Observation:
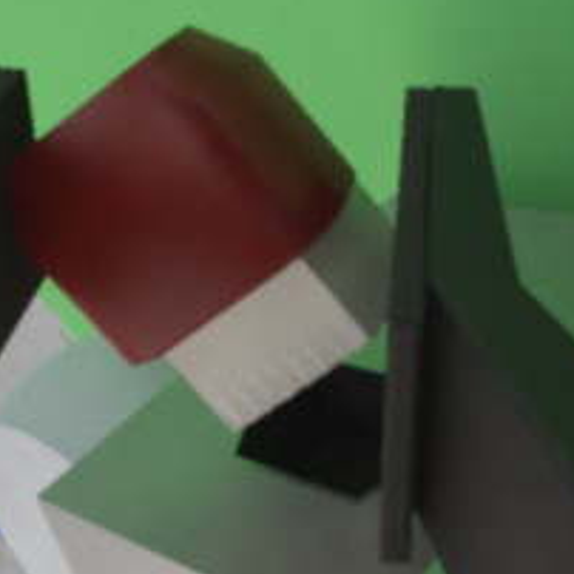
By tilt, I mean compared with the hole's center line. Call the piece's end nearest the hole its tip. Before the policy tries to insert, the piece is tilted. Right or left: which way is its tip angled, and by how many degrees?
Right, 20.7 degrees
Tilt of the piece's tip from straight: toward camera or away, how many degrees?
Toward, 14.2°
